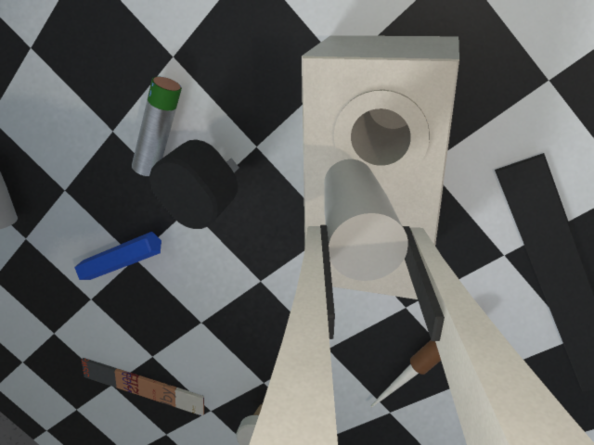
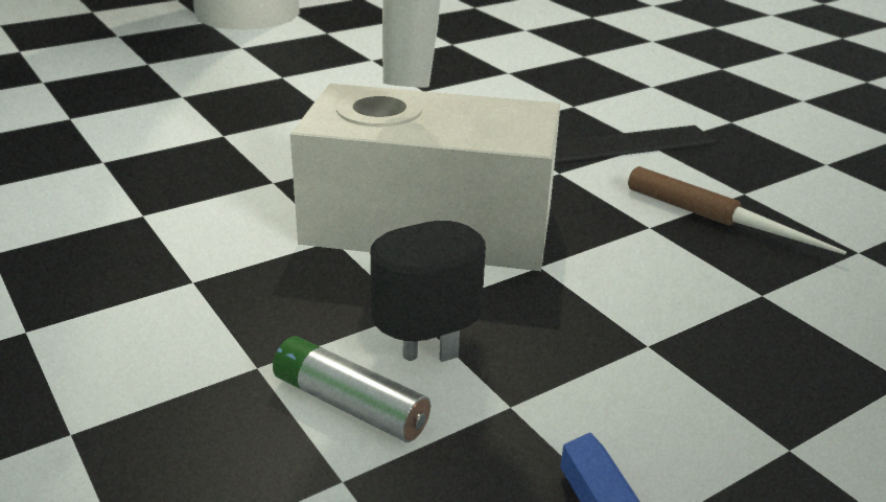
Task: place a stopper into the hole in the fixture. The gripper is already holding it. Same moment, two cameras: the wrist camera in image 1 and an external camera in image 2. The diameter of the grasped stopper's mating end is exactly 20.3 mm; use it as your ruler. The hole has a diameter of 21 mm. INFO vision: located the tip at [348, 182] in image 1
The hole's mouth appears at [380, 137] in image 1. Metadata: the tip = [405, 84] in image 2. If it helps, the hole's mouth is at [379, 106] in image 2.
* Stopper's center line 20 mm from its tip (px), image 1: [356, 208]
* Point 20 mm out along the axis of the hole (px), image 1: [372, 158]
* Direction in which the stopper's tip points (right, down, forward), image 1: [-0.01, -0.48, 0.88]
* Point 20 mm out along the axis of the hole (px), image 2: [378, 56]
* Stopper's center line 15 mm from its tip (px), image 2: [408, 43]
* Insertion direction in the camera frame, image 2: [-0.02, 0.85, 0.53]
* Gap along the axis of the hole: 13.0 mm
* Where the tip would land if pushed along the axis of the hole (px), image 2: [405, 117]
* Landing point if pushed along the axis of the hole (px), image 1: [355, 167]

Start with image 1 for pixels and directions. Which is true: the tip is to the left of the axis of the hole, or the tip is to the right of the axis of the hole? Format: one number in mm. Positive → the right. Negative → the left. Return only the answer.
-4.1

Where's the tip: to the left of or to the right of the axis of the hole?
Left

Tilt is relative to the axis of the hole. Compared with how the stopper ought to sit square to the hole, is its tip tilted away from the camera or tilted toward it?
Away from the camera

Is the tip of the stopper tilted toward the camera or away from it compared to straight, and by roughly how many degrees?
Away from the camera, 5°

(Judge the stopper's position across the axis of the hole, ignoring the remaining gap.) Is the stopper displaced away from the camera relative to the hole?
Yes

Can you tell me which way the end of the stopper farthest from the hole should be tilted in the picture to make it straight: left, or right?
Left

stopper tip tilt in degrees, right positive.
-16

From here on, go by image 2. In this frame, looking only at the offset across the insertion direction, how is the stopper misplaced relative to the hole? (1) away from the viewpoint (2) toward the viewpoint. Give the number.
2

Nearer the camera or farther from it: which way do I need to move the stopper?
Farther from it.
